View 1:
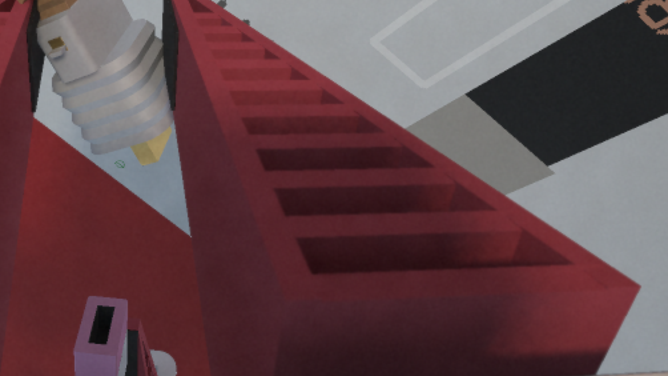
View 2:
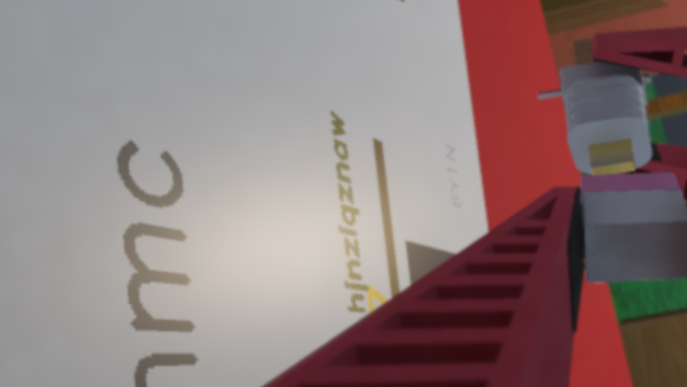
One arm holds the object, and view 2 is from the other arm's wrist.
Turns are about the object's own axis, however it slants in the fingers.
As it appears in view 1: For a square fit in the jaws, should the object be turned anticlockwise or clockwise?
Anticlockwise
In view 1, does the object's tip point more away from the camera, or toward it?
Away
